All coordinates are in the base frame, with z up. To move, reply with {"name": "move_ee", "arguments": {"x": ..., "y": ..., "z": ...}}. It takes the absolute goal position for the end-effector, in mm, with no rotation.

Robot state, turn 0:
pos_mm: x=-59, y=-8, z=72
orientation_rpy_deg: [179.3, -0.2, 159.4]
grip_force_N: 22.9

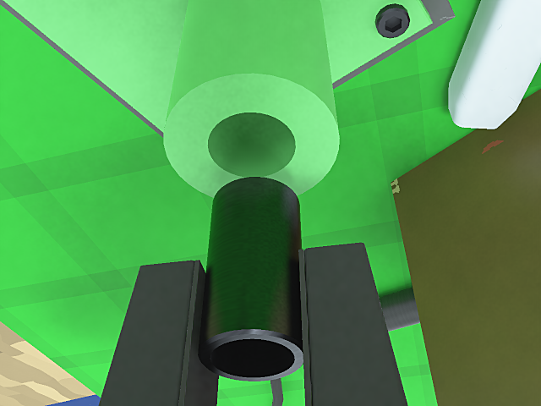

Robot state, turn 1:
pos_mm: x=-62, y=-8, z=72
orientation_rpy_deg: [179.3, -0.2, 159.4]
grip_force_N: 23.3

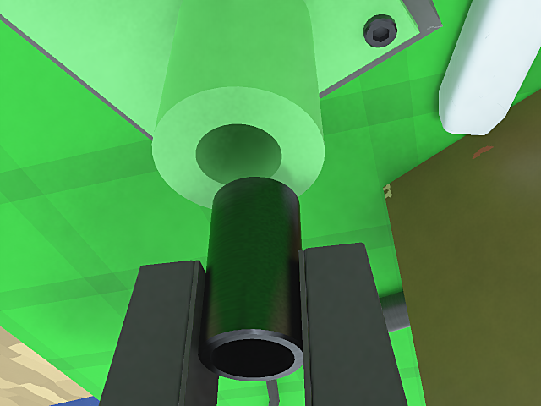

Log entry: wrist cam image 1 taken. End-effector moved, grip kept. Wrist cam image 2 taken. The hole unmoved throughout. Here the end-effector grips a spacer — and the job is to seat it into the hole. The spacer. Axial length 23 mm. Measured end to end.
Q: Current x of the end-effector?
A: -62 mm
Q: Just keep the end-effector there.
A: {"name": "move_ee", "arguments": {"x": -62, "y": -8, "z": 72}}
